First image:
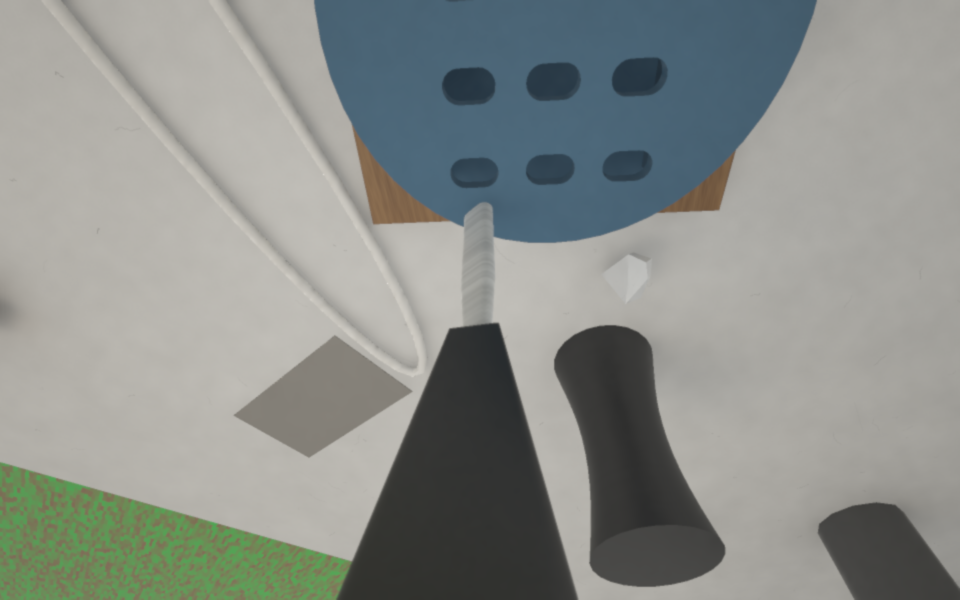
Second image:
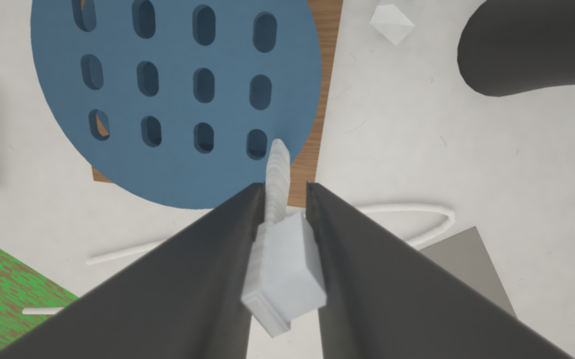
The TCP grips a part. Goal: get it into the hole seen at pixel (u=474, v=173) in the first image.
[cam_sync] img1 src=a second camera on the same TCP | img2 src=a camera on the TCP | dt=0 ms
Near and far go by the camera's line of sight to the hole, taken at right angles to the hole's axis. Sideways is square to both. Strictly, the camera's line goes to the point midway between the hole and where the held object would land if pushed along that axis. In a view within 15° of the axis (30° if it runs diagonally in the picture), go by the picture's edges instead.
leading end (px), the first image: [478, 209]
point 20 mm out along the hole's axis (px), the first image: [472, 193]
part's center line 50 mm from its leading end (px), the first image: [477, 281]
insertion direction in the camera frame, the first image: [0.02, -0.60, 0.80]
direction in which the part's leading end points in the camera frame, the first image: [0.00, -0.64, 0.76]
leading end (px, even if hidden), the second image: [281, 147]
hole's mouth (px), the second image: [256, 144]
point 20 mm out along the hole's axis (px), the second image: [250, 153]
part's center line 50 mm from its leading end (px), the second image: [278, 174]
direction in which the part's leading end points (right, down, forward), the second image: [0.00, -0.34, 0.94]
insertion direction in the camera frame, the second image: [0.06, -0.35, 0.93]
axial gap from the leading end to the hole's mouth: 2 mm
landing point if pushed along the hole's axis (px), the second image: [281, 146]
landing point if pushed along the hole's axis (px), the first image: [478, 207]

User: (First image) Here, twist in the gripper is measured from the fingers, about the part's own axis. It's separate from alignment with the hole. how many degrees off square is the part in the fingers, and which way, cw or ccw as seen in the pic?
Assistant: 31° ccw

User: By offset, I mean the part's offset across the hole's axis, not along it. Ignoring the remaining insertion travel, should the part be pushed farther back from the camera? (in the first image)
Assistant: No.

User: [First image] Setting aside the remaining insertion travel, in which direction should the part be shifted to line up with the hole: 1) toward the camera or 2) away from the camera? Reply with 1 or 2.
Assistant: 1

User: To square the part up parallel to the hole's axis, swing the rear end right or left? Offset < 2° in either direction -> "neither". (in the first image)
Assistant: neither

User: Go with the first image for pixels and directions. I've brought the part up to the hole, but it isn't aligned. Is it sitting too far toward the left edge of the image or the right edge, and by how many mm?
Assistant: The right edge, 3 mm

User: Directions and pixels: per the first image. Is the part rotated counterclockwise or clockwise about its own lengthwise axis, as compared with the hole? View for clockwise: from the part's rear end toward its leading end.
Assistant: counterclockwise

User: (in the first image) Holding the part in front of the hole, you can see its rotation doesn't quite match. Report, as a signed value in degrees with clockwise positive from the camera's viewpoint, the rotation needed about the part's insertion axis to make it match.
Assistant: +37 degrees

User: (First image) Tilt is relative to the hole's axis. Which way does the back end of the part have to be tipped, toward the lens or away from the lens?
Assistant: Toward the lens
